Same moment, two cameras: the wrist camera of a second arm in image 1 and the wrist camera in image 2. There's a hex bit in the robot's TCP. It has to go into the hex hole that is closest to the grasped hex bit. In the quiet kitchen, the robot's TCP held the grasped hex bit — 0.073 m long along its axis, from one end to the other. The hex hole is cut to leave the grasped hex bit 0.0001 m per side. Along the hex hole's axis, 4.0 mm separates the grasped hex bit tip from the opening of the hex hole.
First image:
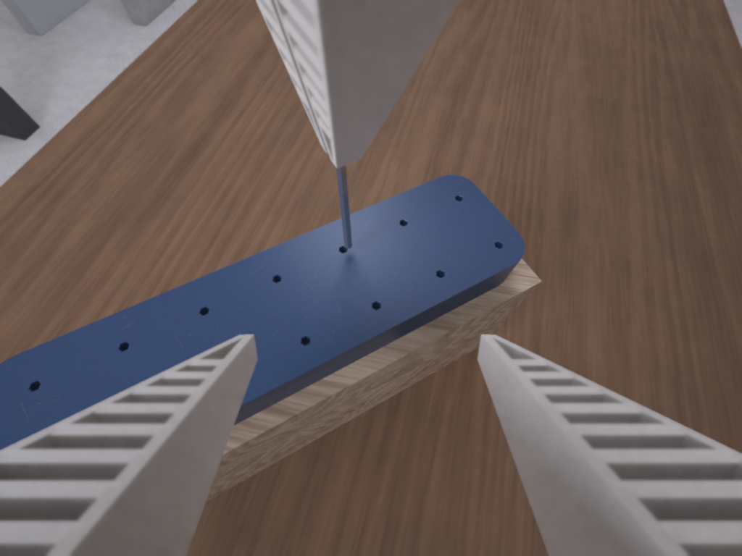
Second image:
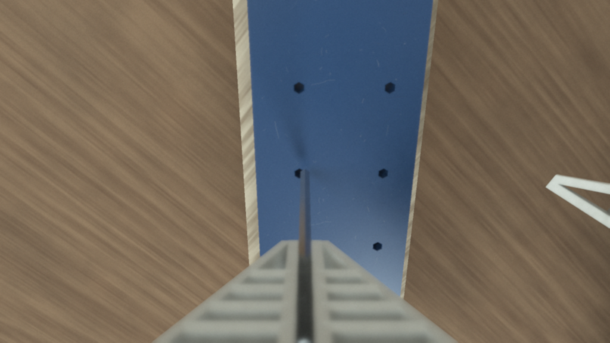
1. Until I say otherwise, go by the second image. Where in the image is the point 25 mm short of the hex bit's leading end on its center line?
(305, 209)
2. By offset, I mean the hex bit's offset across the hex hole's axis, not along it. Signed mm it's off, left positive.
-2 mm
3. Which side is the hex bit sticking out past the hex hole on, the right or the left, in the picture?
right
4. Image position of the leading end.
(305, 173)
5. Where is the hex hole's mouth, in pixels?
(299, 173)
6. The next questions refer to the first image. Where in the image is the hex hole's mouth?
(343, 249)
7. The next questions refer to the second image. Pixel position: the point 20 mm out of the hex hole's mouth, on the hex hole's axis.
(298, 199)
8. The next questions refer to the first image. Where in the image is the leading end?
(348, 245)
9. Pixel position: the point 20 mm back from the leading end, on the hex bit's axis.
(345, 214)
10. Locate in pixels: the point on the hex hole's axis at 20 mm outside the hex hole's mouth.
(339, 219)
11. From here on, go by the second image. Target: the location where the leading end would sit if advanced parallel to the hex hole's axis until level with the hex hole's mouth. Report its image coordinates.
(305, 168)
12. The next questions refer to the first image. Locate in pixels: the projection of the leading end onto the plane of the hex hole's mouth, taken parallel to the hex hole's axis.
(348, 251)
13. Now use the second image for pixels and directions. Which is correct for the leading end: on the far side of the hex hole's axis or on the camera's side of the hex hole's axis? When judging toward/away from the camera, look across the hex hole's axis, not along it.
camera's side
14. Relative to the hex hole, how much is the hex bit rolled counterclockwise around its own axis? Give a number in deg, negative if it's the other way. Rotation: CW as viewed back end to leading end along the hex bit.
0
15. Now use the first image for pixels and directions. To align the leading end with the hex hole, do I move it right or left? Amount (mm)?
2 mm left
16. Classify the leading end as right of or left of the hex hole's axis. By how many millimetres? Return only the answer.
2 mm right
